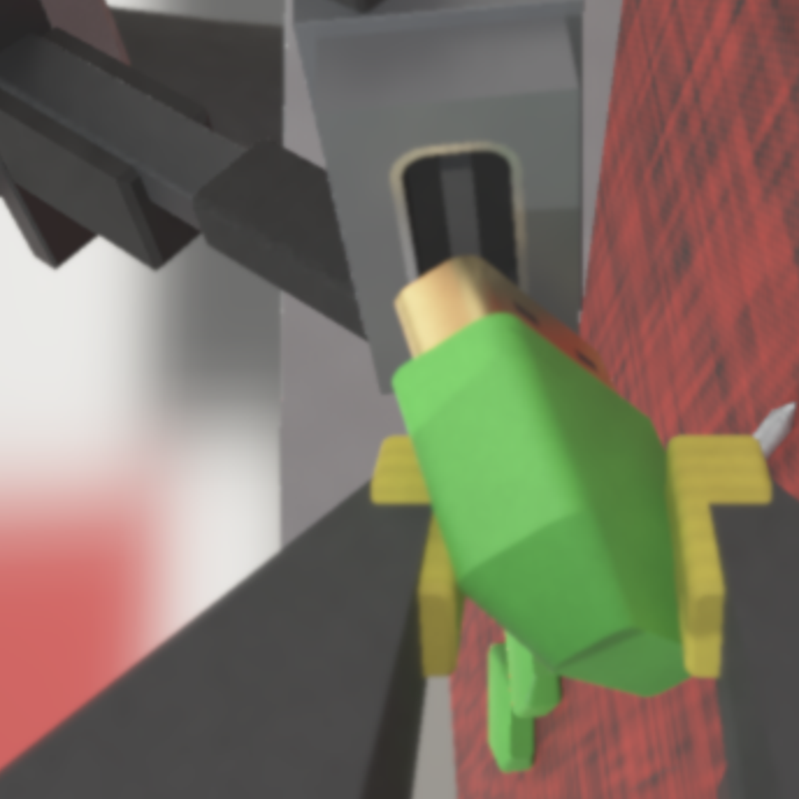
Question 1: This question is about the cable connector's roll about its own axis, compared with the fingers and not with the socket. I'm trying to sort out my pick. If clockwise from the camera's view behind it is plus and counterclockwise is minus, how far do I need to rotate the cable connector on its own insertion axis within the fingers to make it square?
27°

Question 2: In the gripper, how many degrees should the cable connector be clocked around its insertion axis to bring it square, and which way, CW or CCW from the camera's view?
27° CW

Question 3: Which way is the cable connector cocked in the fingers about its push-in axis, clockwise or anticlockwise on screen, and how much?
anticlockwise, 27°

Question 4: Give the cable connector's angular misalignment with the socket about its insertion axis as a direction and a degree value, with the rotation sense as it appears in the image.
anticlockwise 28 deg

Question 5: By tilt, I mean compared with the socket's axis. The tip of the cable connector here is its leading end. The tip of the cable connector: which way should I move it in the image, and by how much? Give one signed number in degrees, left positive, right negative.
-13°

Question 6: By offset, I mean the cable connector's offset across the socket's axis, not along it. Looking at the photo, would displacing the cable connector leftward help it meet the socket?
Yes

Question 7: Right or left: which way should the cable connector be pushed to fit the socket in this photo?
It should be pushed to the left.

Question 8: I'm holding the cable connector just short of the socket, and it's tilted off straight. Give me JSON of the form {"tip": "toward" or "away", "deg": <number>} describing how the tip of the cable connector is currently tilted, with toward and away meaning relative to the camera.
{"tip": "toward", "deg": 3}

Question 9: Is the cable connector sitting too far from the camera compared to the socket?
Yes

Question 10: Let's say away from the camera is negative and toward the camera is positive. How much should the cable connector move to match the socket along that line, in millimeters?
+6 mm

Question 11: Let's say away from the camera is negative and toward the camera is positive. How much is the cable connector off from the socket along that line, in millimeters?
-6 mm
